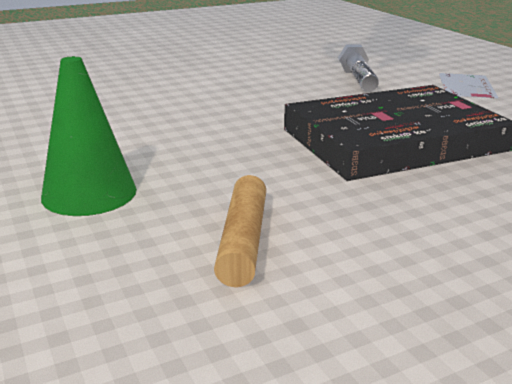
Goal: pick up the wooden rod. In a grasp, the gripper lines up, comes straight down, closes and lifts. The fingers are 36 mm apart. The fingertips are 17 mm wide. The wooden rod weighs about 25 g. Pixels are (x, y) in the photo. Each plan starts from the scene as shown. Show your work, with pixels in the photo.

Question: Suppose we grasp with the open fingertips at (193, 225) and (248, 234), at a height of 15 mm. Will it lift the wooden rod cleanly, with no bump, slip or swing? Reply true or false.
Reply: Way in: a finger hits the wooden rod at (245, 230).
Answer: false

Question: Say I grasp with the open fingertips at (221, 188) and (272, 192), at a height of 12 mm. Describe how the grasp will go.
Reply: Way in: clear.
The fingers overlap it by 11 mm from their tips.
Width at the pads: 22 mm
Once gripped, the pads press on it about 5° from head-on.
Weight: about 25 g
Center of mass: (243, 225), 46 mm horizontally from the middle of where it's gripped
The pads can hold that.
Answer: It's held firmly, and lifts cleanly.

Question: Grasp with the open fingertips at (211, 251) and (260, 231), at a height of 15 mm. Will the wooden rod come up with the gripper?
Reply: Way in: a finger hits the wooden rod at (254, 219).
Answer: No

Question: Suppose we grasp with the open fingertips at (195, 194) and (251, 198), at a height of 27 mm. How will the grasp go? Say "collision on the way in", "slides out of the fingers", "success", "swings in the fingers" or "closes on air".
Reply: Way in: clear.
Between the pads: nothing. They close 4 mm short of it.
Answer: closes on air

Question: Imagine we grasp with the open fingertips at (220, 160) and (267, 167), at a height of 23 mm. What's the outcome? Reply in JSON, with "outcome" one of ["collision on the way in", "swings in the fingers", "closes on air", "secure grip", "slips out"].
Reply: Way in: clear.
Between the pads: nothing. They close 8 mm to the side of it.
Answer: {"outcome": "closes on air"}
